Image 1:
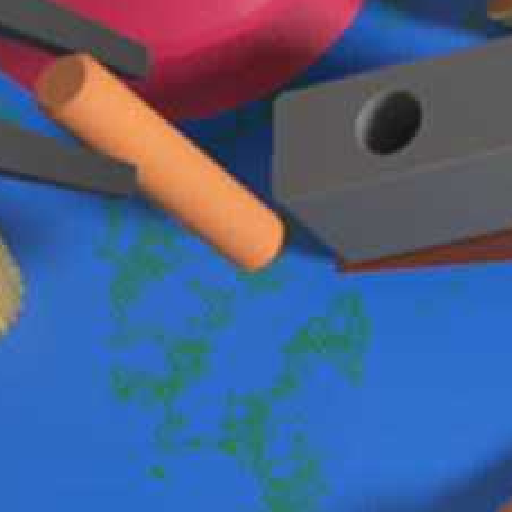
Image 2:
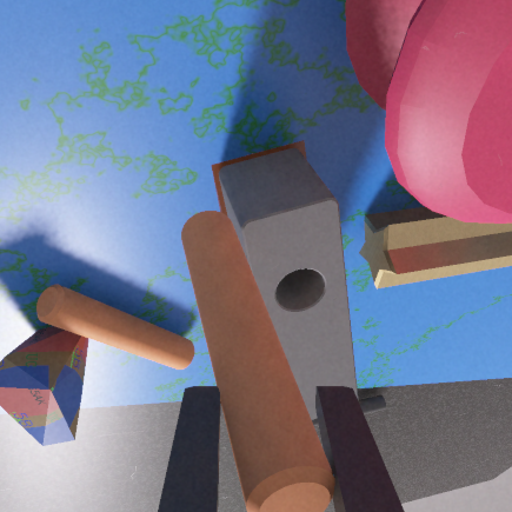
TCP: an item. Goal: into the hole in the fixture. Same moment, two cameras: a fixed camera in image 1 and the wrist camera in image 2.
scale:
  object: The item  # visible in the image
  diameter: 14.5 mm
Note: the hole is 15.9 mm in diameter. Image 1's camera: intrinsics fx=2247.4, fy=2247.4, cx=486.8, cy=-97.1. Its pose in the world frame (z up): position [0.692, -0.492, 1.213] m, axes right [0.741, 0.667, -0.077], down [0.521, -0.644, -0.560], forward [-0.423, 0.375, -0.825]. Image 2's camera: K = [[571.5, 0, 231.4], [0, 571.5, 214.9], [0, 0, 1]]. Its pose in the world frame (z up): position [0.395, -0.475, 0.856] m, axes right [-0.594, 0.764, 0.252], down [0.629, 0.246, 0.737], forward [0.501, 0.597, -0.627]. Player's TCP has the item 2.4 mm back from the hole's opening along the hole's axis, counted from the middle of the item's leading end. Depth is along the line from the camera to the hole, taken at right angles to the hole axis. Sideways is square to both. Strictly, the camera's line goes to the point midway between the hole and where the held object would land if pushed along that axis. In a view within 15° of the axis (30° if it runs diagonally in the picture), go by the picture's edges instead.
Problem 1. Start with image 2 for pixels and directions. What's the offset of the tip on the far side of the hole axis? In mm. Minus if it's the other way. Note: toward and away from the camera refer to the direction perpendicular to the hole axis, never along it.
-35
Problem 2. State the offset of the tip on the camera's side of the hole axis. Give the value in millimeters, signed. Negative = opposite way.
35
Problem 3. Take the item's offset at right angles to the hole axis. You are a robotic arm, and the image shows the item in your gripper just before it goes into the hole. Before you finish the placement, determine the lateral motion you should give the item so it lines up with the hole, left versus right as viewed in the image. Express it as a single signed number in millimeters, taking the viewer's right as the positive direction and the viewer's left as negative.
+18 mm
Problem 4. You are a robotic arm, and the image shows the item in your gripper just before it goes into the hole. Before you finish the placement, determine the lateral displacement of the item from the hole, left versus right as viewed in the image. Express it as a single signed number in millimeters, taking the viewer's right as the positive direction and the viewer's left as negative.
-18 mm
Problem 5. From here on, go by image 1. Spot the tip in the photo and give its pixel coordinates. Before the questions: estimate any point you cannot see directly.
[256, 242]
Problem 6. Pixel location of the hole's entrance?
[389, 122]
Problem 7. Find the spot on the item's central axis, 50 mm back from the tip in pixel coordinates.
[142, 148]
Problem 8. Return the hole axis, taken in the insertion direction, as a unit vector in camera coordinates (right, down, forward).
[0.39, 0.51, 0.77]
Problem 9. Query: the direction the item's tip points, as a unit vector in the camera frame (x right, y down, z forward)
[0.39, 0.51, 0.77]
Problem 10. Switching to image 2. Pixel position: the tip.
[206, 230]
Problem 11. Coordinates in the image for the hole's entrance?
[300, 290]
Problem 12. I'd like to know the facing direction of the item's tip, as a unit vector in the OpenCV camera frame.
[-0.20, -0.50, 0.84]
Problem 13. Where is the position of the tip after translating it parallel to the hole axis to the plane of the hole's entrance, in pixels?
[205, 226]
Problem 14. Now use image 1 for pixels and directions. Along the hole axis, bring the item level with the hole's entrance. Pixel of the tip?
[261, 246]
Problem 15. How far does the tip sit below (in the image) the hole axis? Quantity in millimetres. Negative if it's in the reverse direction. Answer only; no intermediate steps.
40
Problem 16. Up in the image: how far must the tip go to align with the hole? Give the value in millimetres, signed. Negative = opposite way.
40
